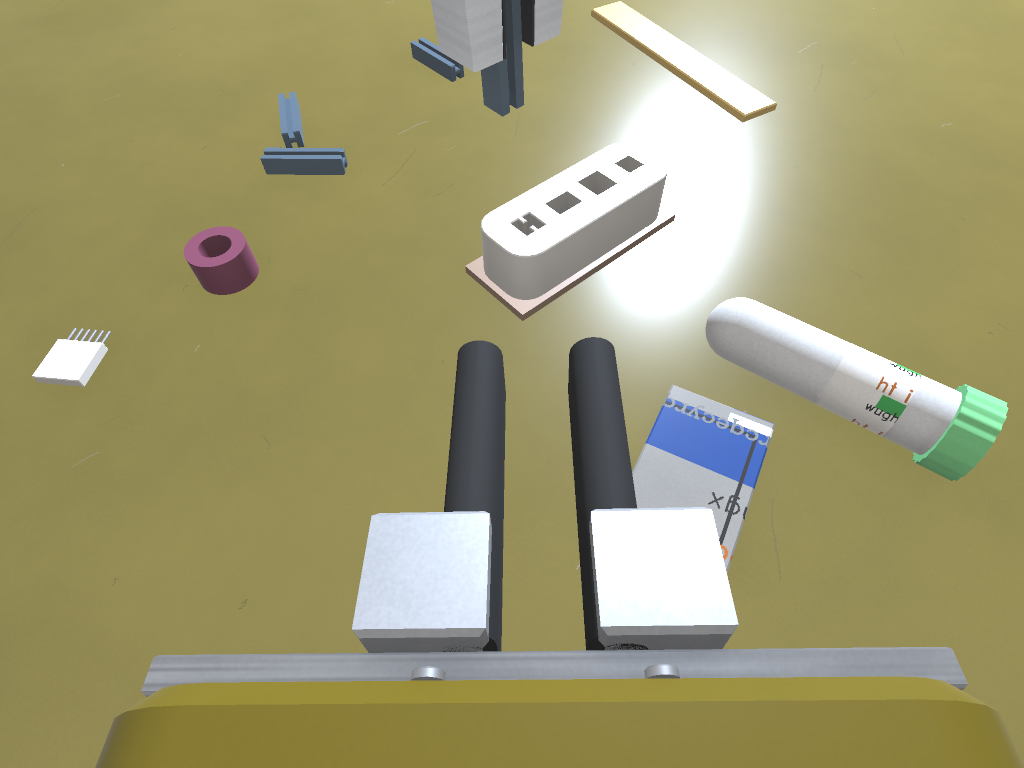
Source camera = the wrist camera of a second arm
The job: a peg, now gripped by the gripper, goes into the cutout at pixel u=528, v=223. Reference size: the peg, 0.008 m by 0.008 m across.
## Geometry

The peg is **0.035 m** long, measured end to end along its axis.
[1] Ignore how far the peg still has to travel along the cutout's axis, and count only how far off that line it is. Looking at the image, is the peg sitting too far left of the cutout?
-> Yes
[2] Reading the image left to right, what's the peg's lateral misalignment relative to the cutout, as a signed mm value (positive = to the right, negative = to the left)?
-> -7 mm
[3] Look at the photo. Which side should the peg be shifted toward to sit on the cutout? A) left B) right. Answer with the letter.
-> B
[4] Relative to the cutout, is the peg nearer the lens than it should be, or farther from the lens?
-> Nearer
